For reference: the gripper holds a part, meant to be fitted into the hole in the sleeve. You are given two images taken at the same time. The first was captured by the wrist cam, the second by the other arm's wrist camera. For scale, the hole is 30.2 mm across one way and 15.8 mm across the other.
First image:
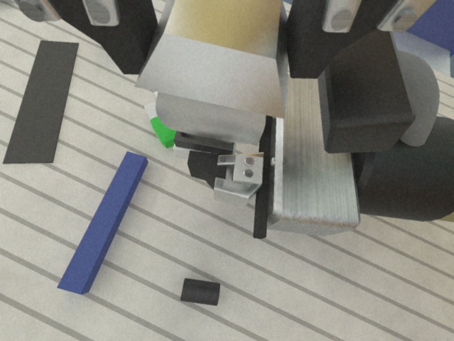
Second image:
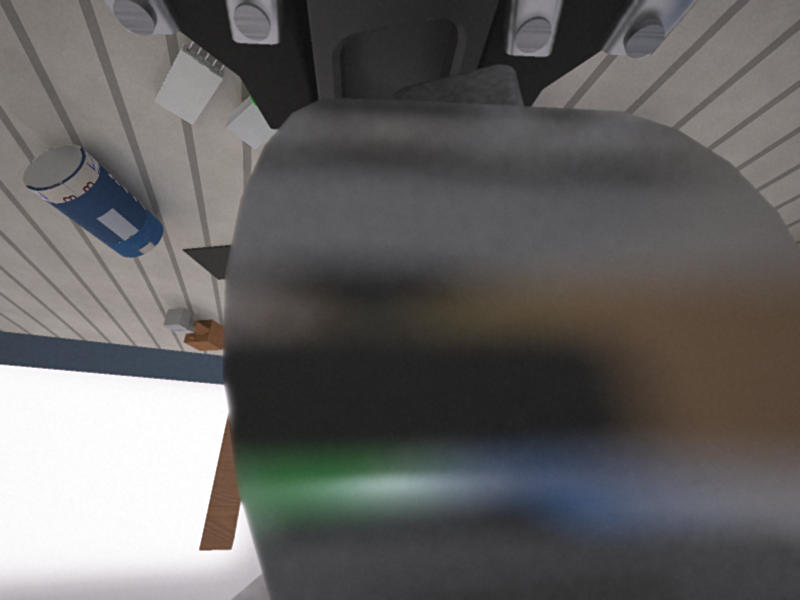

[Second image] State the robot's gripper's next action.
Tilt the part's tail end 2° left and 5° to the far side, pivoting on its tip. Shift the part 6.5 mm left and 3.3 mm to the far side. Then slide it straight in.
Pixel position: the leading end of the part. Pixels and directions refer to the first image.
[211, 128]
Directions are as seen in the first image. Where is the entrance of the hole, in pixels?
[206, 129]
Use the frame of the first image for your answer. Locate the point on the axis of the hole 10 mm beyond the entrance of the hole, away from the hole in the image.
[206, 119]
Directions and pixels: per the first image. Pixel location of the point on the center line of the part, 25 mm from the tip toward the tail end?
[215, 100]
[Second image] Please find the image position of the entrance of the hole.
[391, 116]
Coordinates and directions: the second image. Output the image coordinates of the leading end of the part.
[434, 157]
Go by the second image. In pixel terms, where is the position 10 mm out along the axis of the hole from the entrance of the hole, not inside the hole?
[389, 167]
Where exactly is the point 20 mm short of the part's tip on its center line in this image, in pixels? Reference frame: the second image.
[444, 281]
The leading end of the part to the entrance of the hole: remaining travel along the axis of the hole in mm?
11.2 mm
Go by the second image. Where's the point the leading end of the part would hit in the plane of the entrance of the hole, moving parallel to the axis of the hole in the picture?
[433, 98]
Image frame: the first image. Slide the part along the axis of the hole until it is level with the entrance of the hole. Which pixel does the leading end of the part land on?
[211, 138]
